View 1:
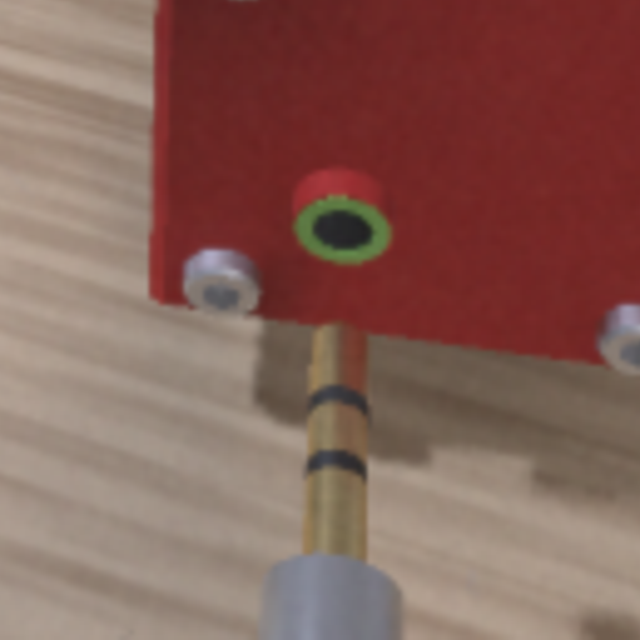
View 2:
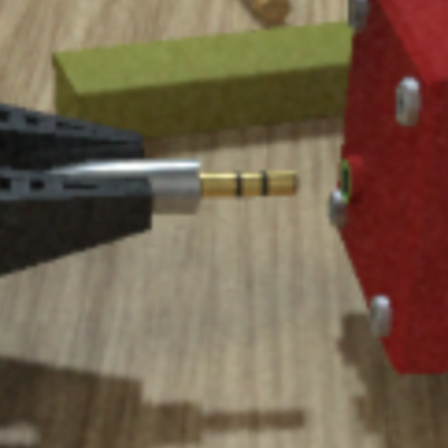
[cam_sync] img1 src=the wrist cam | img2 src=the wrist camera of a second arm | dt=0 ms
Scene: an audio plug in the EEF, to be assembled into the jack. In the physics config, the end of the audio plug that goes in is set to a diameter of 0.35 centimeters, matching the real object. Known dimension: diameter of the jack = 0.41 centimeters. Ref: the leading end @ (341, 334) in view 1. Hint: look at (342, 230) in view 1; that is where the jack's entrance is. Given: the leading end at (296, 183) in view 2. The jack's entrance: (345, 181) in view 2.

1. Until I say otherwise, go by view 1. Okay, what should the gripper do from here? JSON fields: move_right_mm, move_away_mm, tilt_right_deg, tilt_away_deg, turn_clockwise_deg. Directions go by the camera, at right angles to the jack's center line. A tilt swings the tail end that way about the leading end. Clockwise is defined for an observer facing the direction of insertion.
{"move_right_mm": -0.1, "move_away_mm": 0.0, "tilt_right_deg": 0, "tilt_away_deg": 0, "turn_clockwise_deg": 0}
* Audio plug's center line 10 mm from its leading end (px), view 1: (335, 512)
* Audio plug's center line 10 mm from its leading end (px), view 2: (224, 185)
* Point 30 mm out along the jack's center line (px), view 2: (130, 189)
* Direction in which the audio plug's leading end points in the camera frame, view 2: [1.00, -0.04, 0.06]
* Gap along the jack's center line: 6.9 mm
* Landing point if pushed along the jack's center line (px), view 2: (345, 181)
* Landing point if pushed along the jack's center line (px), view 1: (343, 230)
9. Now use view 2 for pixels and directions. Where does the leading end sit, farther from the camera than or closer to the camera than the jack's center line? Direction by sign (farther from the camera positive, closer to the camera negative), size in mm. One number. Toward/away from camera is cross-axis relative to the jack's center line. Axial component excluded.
-0.1
